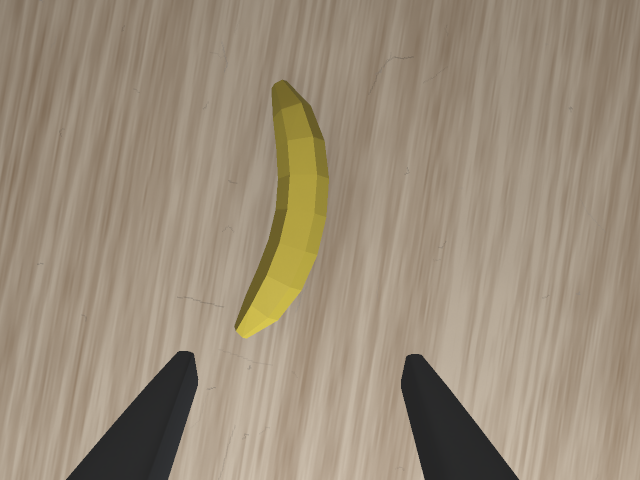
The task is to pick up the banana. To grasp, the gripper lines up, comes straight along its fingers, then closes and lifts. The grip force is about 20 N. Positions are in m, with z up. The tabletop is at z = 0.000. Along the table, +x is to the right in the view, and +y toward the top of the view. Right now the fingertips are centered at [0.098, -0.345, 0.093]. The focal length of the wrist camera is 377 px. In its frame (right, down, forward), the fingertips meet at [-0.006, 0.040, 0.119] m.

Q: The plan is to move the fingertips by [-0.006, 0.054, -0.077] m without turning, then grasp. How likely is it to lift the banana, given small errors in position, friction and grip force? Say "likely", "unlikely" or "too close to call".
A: too close to call

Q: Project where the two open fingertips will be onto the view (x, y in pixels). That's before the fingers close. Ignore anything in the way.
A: [228, 213] and [353, 217]
